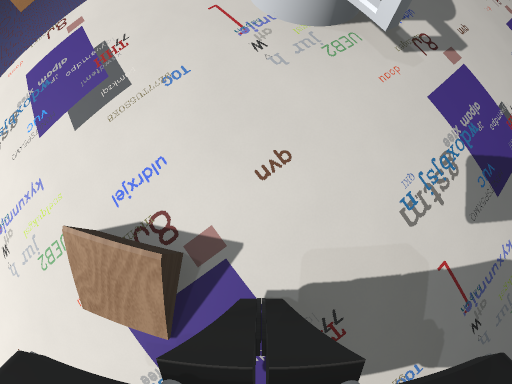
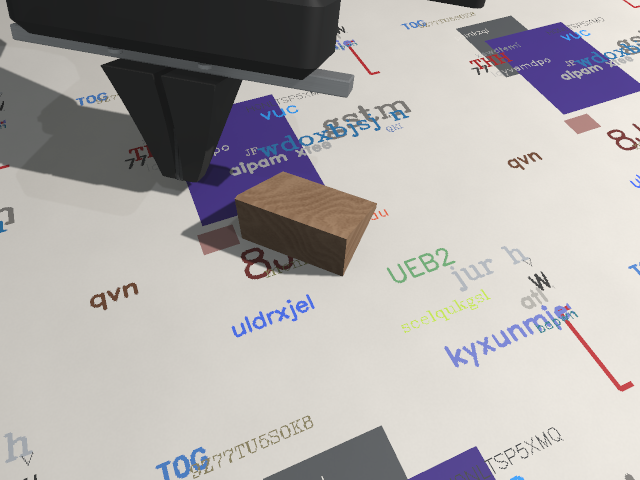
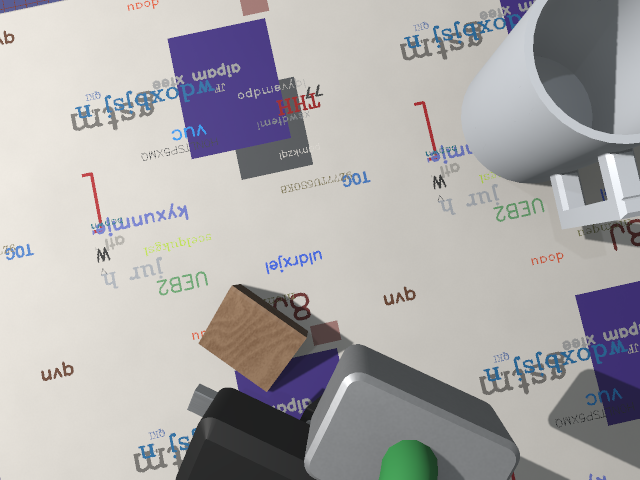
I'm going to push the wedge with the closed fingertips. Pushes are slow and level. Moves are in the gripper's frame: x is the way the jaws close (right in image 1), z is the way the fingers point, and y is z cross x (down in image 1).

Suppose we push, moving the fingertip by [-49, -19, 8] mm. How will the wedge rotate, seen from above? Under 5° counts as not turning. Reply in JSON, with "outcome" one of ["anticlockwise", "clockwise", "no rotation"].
{"outcome": "anticlockwise"}

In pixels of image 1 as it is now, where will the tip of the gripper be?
[139, 248]

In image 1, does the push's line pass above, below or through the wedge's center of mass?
Above it
